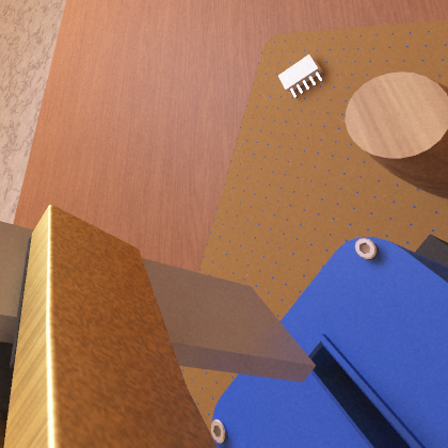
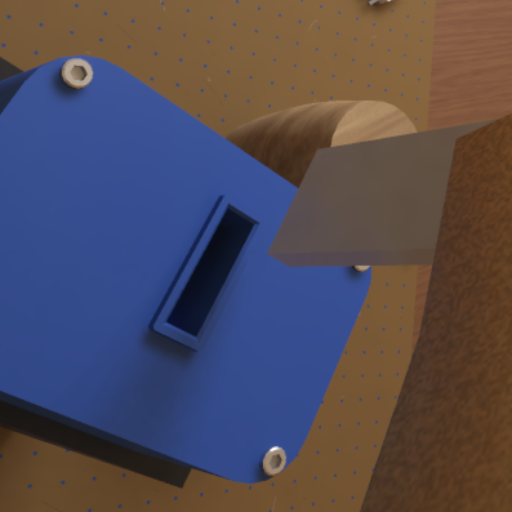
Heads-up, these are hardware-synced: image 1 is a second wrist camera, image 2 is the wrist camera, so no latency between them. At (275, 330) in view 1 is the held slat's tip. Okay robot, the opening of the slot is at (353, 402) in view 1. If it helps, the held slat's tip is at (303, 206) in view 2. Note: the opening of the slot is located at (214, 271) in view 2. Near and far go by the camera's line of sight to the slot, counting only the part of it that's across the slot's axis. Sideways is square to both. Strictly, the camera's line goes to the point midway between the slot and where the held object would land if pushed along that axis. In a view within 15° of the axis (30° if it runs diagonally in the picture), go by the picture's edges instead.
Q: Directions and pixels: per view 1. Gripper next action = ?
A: Shift the held slat 11.5 mm toward the bottom of the picture and 8.1 mm nearer to the camera. Then push it straight in.

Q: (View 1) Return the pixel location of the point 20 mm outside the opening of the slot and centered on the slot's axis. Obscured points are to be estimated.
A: (300, 395)

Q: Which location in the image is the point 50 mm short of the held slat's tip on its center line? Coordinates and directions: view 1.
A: (113, 296)

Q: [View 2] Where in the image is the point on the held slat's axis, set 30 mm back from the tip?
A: (411, 196)

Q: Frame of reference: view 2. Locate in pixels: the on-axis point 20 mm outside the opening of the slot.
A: (275, 271)

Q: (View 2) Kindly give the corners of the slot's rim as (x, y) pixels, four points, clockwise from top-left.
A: (229, 207), (256, 224), (198, 337), (167, 322)

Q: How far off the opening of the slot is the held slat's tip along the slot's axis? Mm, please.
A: 14.8 mm

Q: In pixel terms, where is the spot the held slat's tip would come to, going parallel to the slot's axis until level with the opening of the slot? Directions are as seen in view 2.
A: (258, 210)

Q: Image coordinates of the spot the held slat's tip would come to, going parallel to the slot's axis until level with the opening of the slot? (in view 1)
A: (311, 338)
